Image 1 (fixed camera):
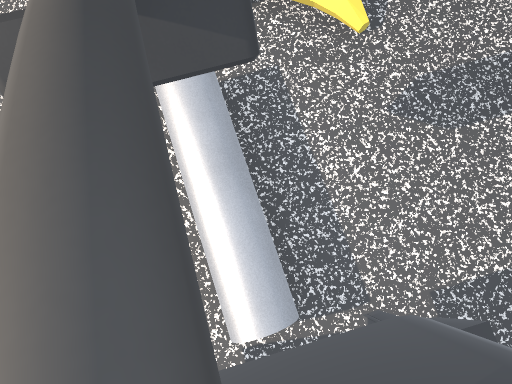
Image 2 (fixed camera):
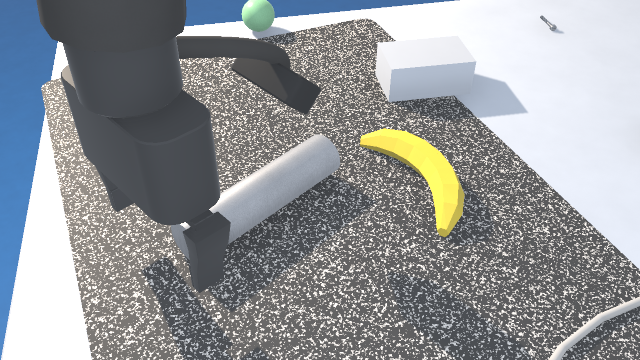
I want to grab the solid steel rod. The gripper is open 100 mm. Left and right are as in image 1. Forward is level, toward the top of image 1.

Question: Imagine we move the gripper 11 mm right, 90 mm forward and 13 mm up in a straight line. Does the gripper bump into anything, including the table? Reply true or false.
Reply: false
